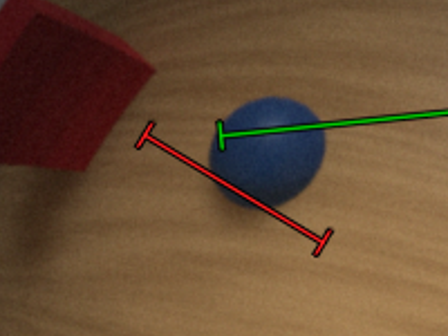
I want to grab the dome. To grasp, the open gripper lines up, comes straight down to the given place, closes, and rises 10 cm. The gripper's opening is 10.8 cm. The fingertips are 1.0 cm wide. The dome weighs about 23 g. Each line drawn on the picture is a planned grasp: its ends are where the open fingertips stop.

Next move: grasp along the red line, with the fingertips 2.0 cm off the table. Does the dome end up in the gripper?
No
